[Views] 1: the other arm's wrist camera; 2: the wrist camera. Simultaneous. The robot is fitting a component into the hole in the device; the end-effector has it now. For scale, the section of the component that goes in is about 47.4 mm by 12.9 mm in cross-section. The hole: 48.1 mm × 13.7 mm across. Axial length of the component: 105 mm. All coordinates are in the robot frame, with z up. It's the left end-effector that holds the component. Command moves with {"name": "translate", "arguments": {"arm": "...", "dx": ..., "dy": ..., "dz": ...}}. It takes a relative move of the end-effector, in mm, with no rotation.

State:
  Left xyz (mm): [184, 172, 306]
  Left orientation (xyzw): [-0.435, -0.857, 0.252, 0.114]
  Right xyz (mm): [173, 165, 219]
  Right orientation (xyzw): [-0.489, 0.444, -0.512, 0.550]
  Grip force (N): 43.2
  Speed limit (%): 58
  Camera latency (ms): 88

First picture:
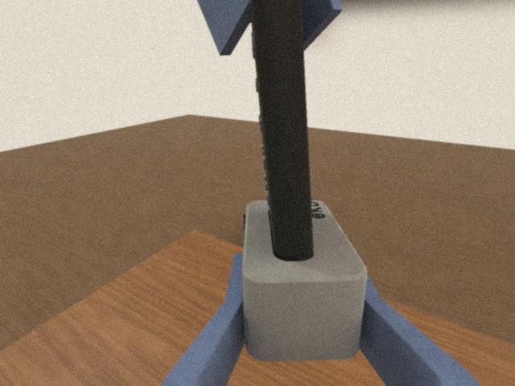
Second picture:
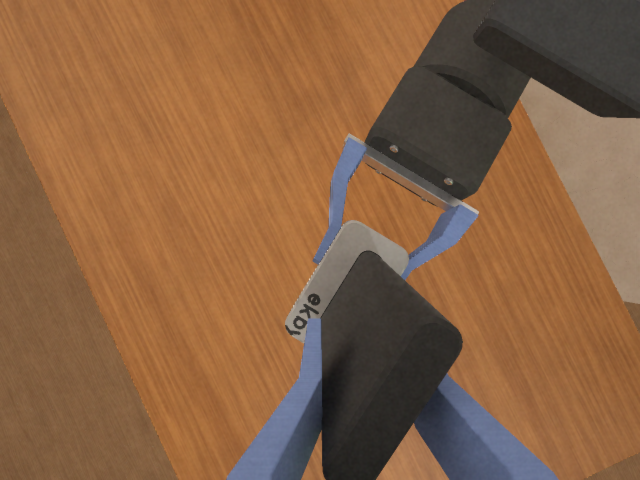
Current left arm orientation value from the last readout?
[-0.435, -0.857, 0.252, 0.114]
